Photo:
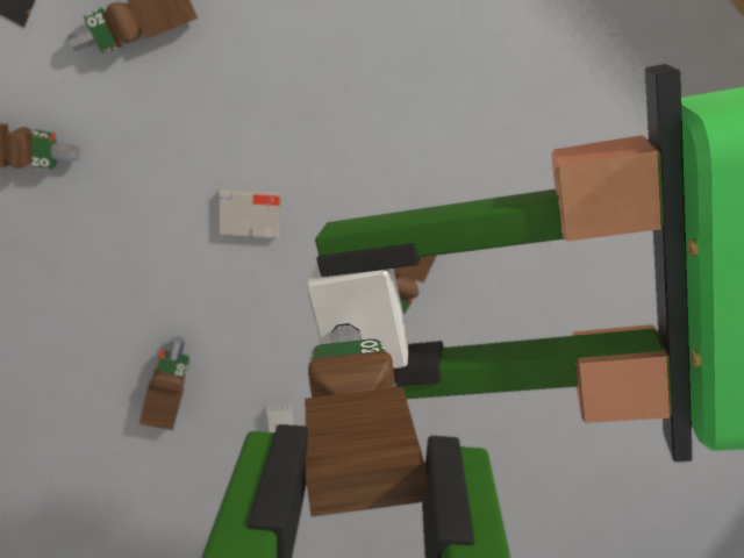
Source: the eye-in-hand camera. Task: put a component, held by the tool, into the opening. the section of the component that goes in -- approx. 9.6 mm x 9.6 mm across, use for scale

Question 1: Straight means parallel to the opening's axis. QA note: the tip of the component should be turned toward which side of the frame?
Right

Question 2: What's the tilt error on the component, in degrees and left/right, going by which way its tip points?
9° left

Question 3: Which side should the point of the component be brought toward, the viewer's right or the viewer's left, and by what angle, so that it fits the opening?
The viewer's right, 9°

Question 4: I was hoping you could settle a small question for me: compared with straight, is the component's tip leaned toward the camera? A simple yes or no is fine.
No

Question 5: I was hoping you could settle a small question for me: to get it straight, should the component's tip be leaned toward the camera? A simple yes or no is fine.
Yes
